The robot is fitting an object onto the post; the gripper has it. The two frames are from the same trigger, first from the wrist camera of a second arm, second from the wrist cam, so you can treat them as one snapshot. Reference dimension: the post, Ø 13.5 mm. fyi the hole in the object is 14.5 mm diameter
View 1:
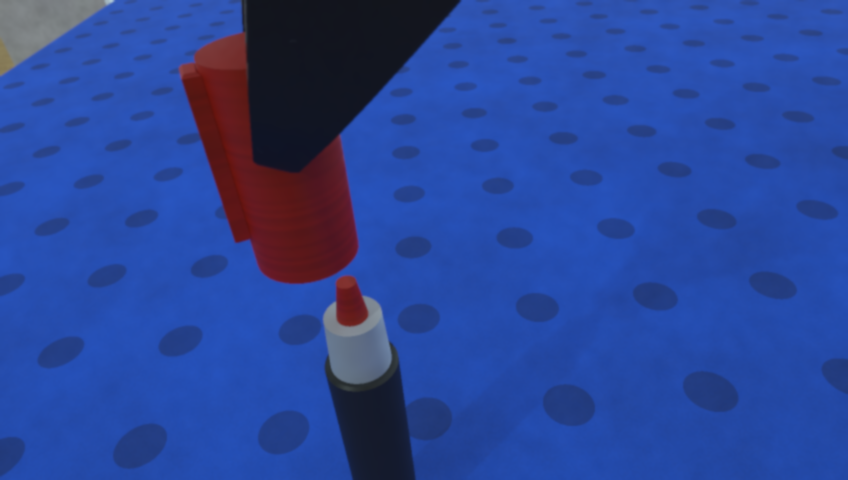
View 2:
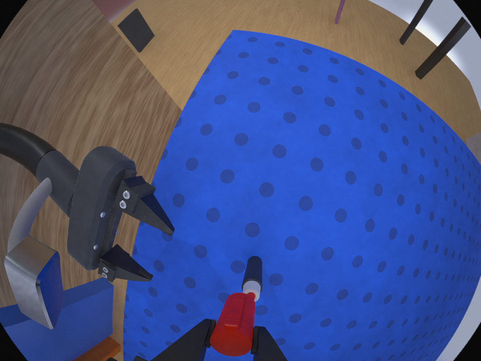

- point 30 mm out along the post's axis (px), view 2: (246, 329)
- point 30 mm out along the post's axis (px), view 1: (318, 144)
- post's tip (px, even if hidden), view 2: (250, 302)
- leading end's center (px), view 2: (240, 304)

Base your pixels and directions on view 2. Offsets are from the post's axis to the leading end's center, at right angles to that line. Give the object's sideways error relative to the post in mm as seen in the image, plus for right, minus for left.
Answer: -6 mm

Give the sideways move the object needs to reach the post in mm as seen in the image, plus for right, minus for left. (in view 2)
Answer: +6 mm
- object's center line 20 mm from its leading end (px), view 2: (235, 324)

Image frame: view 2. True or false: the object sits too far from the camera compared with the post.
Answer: False
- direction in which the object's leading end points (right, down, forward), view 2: [0.11, 0.14, 0.98]
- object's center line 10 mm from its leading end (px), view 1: (297, 203)
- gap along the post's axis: 13 mm
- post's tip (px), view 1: (345, 281)
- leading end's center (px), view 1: (308, 252)
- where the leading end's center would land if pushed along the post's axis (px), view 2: (242, 294)
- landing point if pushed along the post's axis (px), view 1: (321, 307)

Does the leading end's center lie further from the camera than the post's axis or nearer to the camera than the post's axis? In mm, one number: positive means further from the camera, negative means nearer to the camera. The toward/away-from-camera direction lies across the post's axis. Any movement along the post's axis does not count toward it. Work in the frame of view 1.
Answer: -6

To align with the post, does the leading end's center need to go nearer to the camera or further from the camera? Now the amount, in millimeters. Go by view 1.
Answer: 6 mm further
